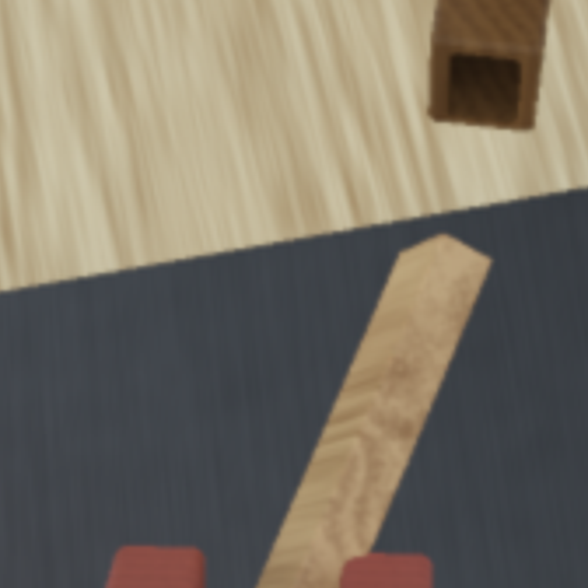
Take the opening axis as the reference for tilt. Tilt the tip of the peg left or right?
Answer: Left

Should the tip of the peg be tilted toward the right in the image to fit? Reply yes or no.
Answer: no

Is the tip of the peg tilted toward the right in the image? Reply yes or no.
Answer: yes

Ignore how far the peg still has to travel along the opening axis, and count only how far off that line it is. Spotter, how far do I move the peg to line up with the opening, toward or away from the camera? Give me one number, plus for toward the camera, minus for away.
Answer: +3.6 mm

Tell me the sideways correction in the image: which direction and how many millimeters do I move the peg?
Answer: Right, 1.1 mm

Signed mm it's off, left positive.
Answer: 1.1 mm

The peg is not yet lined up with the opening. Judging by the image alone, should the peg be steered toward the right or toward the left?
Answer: Toward the right

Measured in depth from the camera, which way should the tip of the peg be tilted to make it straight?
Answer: Away from the camera

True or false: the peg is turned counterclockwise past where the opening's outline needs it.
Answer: False

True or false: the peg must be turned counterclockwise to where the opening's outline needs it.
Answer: True

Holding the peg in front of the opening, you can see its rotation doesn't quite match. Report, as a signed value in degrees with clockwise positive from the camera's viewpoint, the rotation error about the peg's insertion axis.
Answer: +26.1 degrees
